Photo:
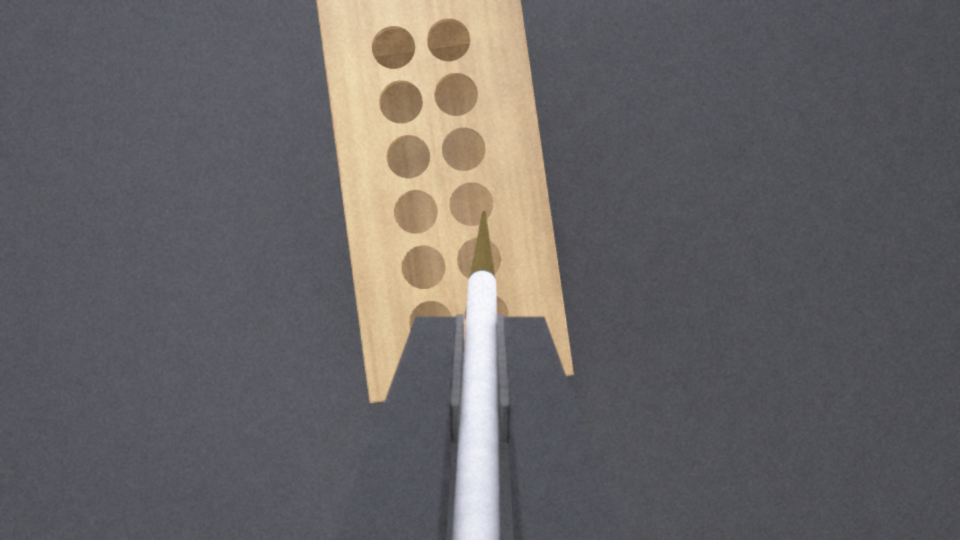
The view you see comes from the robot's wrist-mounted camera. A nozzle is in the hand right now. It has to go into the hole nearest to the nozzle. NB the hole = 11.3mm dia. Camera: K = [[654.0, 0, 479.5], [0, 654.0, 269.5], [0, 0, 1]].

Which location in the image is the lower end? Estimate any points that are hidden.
(483, 212)
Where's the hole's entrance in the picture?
(471, 204)
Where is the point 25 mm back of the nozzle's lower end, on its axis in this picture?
(482, 257)
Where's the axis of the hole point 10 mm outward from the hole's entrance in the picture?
(470, 198)
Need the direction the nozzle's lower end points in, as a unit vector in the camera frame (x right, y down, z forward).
[0.01, -0.45, 0.89]
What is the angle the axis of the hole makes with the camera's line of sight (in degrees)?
8
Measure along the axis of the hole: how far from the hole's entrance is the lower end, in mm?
Unclear when looking along the axis: roughly 0 to 14 mm. A look from the side would help.
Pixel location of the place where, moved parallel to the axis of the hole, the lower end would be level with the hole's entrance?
(483, 216)
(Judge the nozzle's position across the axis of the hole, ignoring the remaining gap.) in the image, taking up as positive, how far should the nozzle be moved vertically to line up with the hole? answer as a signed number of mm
+3.2 mm
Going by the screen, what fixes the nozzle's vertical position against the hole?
Bring it higher
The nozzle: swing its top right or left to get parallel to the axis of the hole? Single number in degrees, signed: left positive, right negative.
-1
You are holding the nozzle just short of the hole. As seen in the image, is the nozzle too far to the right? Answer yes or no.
Yes
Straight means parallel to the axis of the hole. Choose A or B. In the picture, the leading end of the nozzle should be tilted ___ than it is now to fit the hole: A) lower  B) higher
A
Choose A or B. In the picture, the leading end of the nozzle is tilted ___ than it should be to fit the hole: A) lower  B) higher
B
